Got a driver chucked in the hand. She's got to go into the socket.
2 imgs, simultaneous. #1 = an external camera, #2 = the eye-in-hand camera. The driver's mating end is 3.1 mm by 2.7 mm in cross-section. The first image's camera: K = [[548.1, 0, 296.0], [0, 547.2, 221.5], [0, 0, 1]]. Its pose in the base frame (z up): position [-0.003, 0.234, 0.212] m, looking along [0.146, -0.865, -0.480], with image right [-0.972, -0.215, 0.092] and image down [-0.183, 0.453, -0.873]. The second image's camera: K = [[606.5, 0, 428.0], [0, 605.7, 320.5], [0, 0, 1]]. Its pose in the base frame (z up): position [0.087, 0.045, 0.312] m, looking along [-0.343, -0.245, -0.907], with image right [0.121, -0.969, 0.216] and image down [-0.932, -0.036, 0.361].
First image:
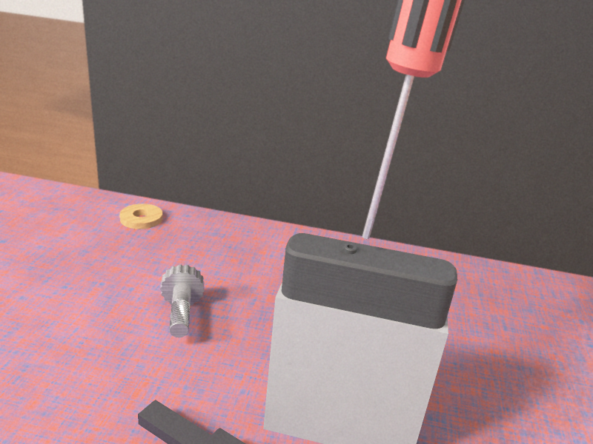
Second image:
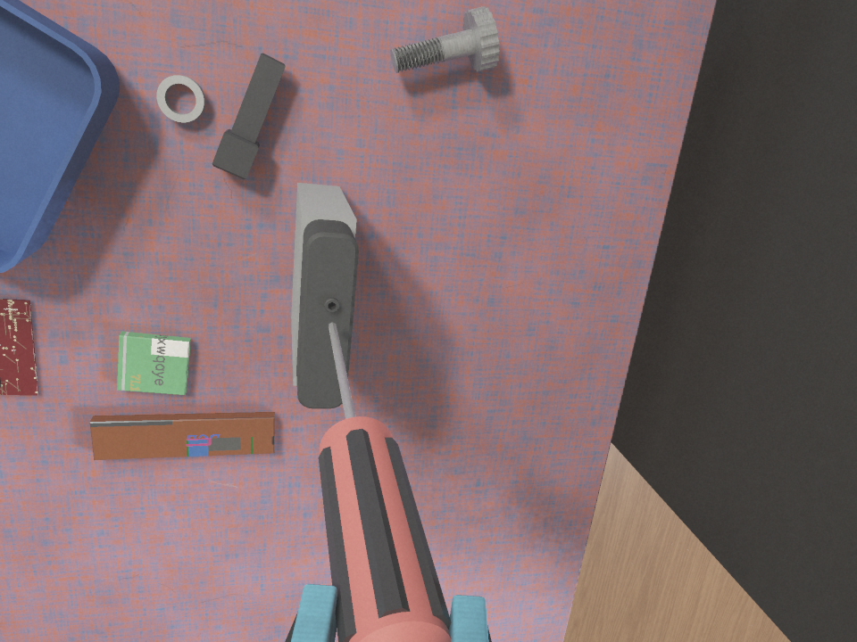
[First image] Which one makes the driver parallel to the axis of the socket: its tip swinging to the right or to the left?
right
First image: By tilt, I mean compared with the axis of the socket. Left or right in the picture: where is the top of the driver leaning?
Right
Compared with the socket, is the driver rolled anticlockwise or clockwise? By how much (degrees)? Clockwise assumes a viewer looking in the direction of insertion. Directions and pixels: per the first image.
Unclear from this view: somewhere between 19° clockwise and 13° anticlockwise. I'd look again from closer, or from another side.
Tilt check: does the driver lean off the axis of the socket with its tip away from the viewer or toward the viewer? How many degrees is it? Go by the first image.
1° toward
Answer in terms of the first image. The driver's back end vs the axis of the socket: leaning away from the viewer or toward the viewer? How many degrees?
1° away
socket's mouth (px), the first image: (350, 246)
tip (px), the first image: (365, 237)
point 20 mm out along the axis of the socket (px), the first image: (357, 206)
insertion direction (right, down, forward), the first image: [-0.09, 0.87, 0.48]
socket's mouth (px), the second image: (332, 306)
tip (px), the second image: (332, 325)
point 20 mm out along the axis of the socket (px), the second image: (336, 325)
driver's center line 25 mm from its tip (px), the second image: (338, 357)
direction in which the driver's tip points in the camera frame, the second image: [-0.23, -0.43, 0.87]
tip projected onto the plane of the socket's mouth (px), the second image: (331, 320)
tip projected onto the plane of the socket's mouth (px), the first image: (363, 249)
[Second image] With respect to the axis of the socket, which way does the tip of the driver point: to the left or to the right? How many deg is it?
0°
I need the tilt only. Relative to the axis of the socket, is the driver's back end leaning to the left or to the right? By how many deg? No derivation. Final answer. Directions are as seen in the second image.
0°
